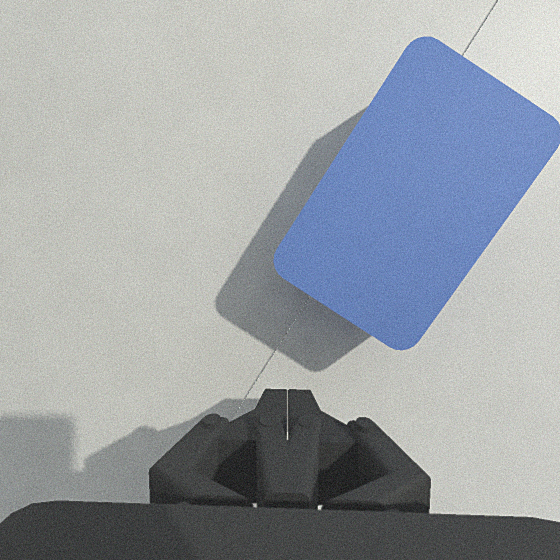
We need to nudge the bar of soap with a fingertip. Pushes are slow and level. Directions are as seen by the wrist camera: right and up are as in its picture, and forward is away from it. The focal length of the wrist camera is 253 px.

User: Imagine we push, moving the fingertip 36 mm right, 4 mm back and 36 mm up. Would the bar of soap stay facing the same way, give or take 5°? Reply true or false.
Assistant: false

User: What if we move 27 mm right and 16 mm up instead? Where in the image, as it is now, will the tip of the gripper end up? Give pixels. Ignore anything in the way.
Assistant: [362, 366]

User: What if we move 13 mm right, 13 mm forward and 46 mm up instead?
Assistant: [318, 281]

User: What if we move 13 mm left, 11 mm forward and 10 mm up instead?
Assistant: [255, 373]
